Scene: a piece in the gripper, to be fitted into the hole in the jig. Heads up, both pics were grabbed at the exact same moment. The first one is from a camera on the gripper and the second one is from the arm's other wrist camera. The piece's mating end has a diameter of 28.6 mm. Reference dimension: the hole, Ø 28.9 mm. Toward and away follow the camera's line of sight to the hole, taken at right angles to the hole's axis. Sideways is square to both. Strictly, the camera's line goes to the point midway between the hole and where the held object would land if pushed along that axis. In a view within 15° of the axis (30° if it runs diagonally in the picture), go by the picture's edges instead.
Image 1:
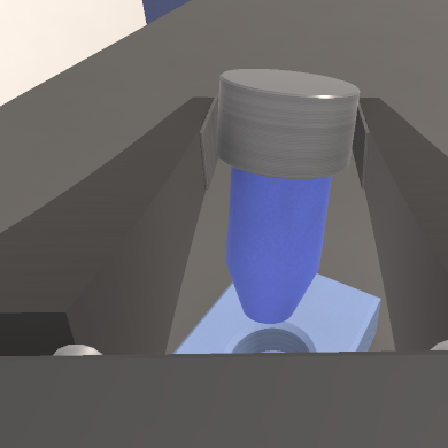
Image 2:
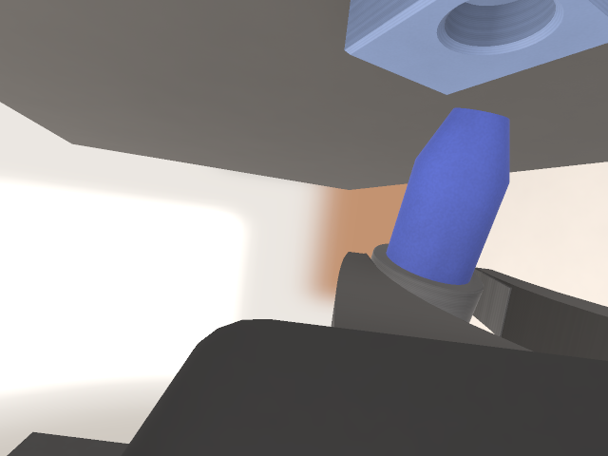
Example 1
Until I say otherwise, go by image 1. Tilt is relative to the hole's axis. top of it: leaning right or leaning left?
right
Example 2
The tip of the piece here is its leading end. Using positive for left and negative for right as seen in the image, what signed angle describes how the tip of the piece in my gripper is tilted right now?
7°
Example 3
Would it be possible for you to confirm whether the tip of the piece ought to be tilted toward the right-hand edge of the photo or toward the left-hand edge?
It ought to be tilted toward the right-hand edge.
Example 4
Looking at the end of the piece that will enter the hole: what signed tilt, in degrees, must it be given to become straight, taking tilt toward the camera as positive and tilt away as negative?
-16°
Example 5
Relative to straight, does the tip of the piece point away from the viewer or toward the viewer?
toward
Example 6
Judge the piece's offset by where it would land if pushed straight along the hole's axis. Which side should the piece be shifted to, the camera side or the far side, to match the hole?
The camera side, 2.0 mm.
